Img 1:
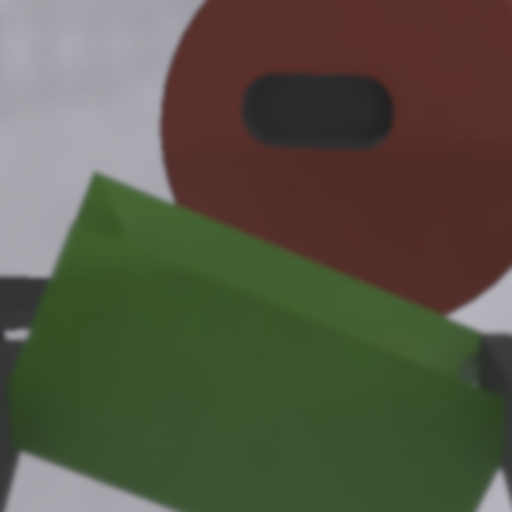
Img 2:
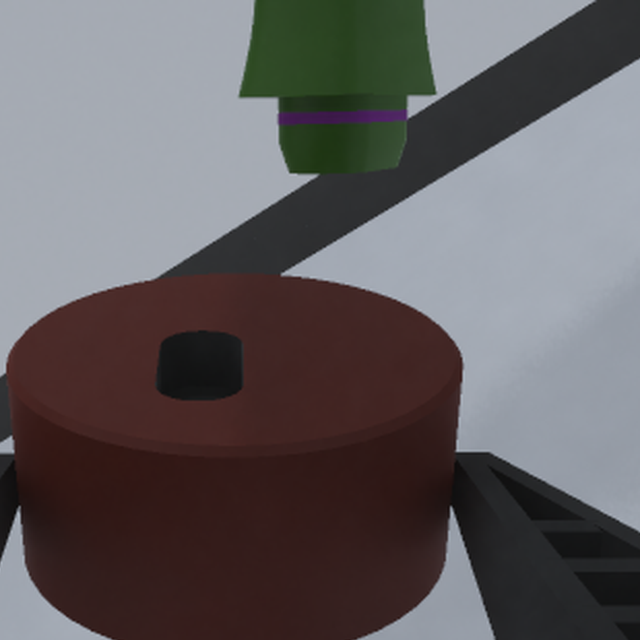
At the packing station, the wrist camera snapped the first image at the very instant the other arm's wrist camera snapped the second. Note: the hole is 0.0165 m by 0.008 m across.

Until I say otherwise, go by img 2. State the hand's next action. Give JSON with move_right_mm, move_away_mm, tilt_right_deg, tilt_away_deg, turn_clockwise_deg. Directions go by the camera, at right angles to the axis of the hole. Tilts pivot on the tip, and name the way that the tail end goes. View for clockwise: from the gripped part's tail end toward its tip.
{"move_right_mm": -12.6, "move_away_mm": 2.3, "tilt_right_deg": 1, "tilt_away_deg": -13, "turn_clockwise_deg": -24}
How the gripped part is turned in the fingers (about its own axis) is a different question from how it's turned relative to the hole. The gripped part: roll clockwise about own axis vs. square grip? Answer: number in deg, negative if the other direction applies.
+24
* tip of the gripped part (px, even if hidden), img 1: [256, 275]
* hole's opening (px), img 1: [317, 111]
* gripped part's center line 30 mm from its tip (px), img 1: [256, 379]
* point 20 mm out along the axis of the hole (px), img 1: [278, 154]
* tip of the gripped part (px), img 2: [344, 170]
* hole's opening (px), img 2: [200, 363]
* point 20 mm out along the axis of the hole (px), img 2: [196, 148]
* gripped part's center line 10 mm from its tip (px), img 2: [344, 44]
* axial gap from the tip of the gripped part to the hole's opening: 19 mm
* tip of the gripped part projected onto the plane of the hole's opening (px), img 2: [336, 374]
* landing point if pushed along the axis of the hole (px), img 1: [293, 224]
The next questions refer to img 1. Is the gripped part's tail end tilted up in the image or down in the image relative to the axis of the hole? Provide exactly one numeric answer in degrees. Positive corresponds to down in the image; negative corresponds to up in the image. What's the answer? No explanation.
-1
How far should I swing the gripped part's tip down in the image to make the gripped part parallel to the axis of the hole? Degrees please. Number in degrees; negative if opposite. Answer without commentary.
-1
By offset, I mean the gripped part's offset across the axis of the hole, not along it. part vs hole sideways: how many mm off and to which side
2 mm, left
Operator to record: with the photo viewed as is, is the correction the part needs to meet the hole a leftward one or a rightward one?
Rightward
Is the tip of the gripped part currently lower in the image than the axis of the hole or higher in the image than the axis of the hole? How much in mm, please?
lower, 13 mm
